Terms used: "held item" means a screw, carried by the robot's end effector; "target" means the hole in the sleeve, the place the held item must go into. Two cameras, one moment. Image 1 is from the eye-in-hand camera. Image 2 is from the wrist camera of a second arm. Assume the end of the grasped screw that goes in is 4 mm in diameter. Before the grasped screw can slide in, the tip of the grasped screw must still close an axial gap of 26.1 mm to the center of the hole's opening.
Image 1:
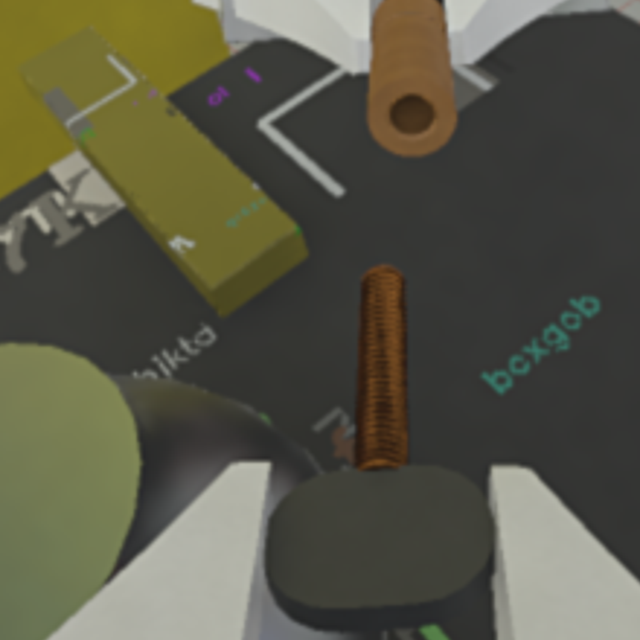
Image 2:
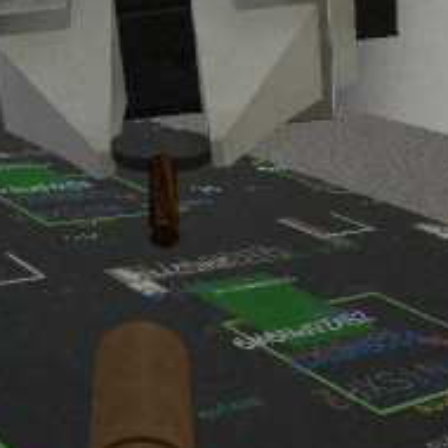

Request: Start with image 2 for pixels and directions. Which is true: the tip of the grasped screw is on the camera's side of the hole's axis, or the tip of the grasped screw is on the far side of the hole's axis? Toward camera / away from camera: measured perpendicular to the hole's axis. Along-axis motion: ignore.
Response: far side
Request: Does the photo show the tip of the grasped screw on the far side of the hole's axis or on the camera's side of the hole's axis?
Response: far side
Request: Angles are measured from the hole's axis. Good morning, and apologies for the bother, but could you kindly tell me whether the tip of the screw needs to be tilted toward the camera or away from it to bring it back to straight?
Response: Away
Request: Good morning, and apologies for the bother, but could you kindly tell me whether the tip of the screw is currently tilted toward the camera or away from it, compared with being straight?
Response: Toward
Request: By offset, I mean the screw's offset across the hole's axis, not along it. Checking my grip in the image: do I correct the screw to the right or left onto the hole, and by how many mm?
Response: Left, 3 mm
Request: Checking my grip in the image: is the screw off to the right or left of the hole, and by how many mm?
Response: Right, 3 mm
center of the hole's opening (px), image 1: [412, 117]
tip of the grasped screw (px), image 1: [383, 283]
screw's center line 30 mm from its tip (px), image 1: [379, 594]
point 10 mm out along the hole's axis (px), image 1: [413, 167]
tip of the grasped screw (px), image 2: [164, 236]
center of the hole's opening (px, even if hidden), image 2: [141, 360]
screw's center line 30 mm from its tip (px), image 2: [161, 140]
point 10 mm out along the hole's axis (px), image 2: [141, 302]
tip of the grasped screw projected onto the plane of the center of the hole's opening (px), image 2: [170, 371]
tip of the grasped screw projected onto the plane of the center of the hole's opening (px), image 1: [385, 131]
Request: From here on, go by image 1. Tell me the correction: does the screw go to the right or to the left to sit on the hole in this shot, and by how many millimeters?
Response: To the right, 3 millimeters
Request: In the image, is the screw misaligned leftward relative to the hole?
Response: Yes
